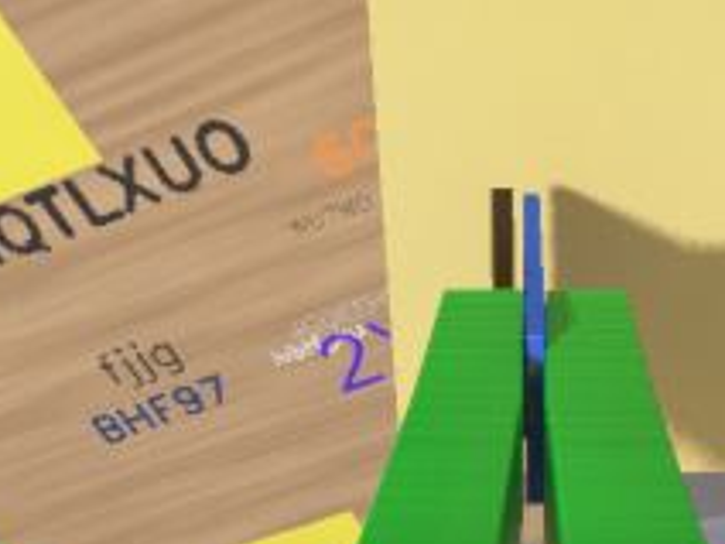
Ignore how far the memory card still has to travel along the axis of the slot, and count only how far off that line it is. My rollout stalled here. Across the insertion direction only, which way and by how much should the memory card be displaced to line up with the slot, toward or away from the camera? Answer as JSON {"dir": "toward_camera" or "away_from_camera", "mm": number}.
{"dir": "away_from_camera", "mm": 3}
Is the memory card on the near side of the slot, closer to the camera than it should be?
Yes
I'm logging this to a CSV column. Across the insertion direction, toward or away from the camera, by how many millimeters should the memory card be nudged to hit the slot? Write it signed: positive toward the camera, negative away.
-3
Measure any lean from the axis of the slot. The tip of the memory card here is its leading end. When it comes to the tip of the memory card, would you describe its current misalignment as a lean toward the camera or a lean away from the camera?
Away
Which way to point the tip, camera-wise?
Toward the camera.
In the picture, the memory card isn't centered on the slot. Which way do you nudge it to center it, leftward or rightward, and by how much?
Leftward, 4 mm
